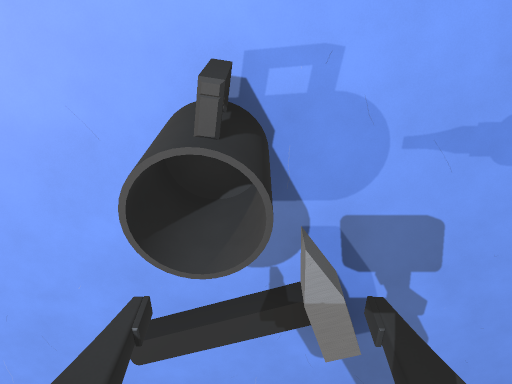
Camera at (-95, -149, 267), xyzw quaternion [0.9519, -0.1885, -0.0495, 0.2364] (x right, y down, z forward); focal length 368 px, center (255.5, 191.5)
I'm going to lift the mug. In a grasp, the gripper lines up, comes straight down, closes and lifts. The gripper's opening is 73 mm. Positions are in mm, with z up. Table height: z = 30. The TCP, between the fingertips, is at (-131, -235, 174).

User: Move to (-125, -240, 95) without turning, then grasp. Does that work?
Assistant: Yes
